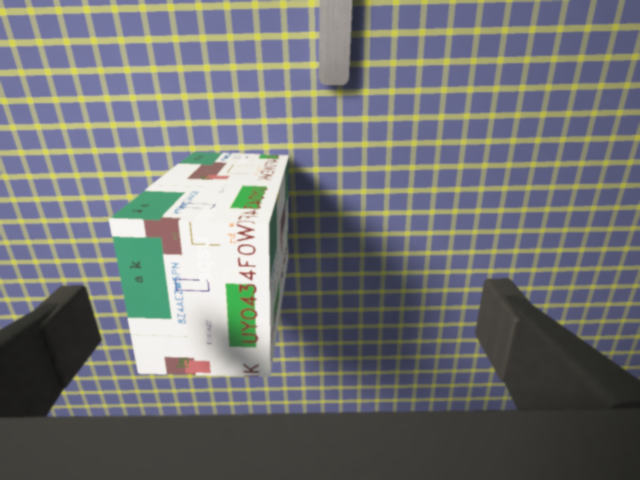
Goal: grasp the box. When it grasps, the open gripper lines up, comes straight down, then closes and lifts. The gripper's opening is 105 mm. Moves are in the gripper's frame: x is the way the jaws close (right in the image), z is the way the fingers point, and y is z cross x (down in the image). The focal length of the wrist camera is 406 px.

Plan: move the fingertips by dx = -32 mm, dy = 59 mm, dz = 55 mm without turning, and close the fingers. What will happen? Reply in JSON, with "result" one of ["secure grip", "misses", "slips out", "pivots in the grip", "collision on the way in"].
{"result": "slips out"}
